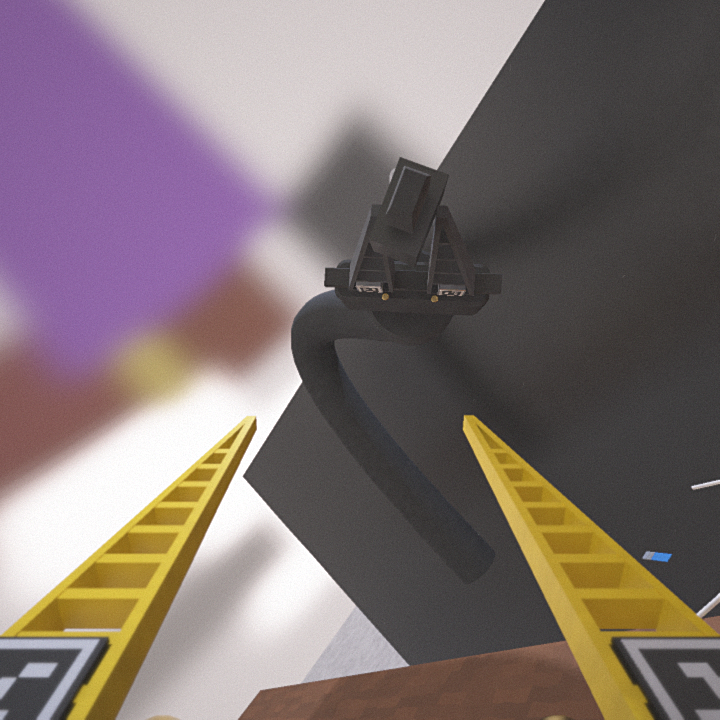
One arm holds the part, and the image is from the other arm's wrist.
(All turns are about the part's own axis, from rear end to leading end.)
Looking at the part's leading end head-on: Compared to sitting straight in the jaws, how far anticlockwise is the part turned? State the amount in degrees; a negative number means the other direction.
-18

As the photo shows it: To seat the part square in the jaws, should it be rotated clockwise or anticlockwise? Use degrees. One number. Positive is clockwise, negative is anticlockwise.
-18

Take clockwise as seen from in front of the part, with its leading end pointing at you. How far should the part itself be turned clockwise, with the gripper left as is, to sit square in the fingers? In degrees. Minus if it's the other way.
-18
